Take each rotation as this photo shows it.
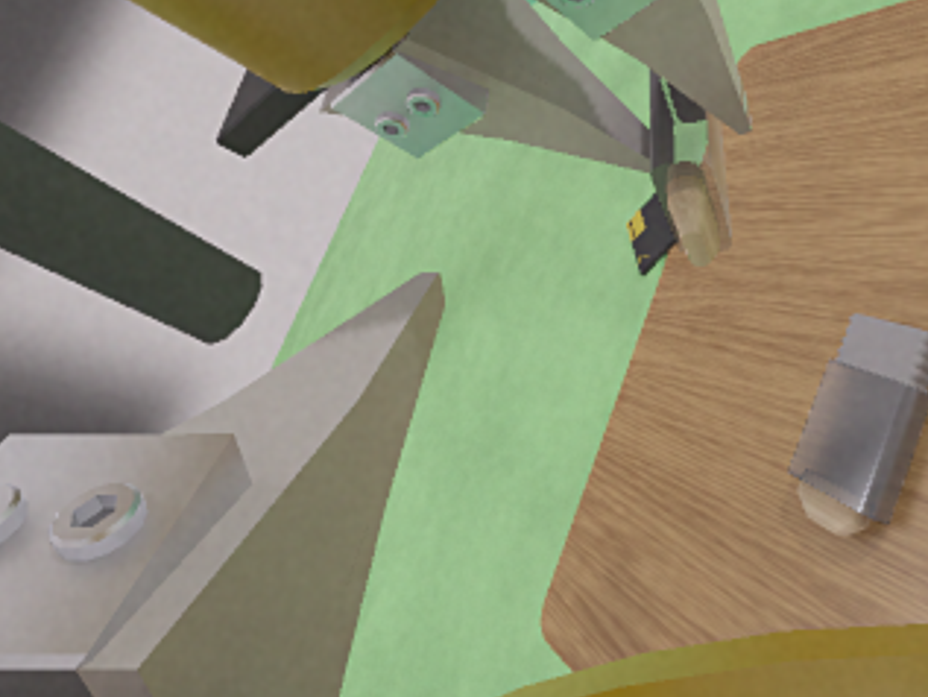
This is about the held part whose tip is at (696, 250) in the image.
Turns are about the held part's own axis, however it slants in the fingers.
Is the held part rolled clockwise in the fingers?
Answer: yes
